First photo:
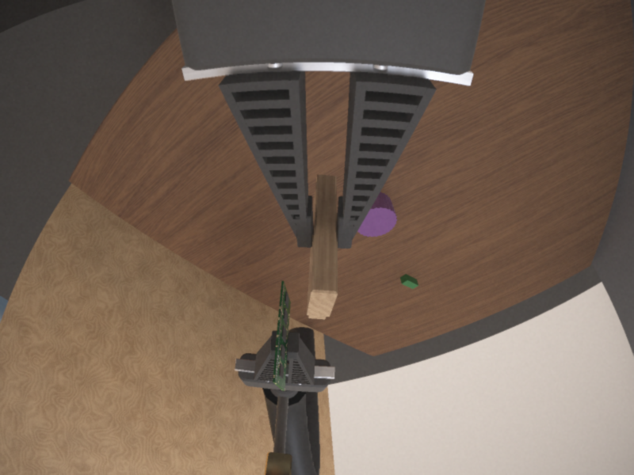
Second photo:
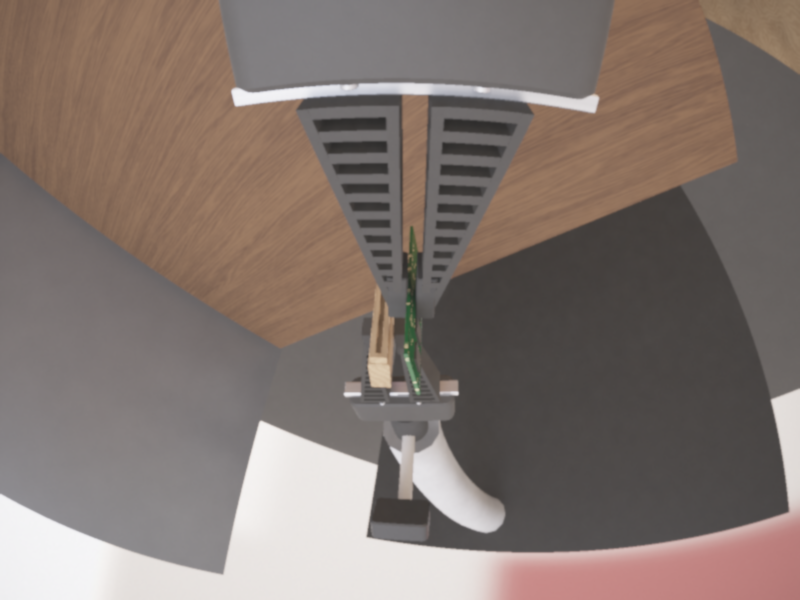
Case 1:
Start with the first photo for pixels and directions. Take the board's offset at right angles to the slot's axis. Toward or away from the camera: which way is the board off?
Toward the camera
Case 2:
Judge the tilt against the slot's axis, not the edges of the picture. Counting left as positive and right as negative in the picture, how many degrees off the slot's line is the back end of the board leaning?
-9.5°
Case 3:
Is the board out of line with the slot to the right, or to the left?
left
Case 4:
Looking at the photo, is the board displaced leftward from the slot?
Yes
